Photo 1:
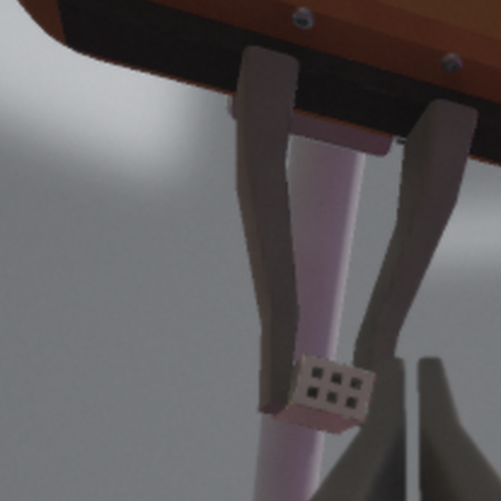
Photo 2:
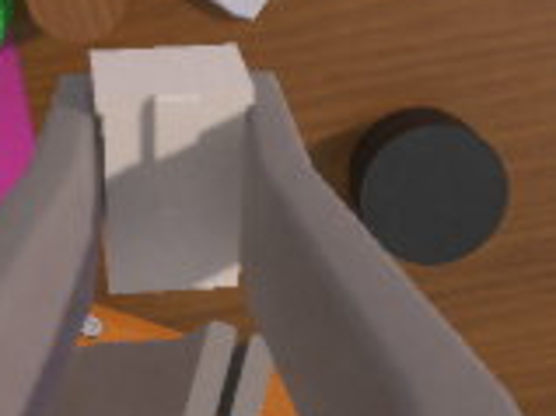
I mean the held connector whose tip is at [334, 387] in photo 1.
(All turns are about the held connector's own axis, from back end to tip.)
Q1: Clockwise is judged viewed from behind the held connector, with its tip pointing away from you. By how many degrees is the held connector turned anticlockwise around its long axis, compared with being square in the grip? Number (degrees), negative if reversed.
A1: 7
